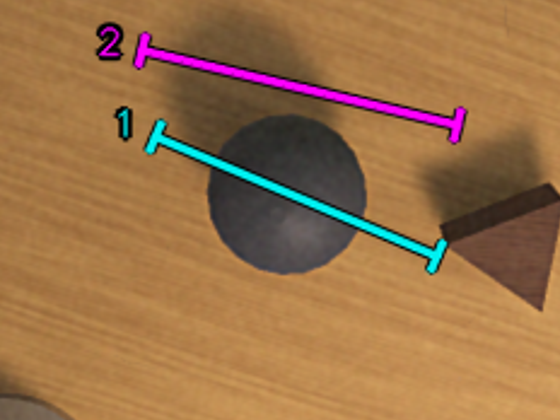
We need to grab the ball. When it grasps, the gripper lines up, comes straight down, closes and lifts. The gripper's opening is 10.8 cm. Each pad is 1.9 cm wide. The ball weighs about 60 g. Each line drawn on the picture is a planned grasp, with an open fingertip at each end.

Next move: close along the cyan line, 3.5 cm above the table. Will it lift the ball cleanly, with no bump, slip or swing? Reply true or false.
true
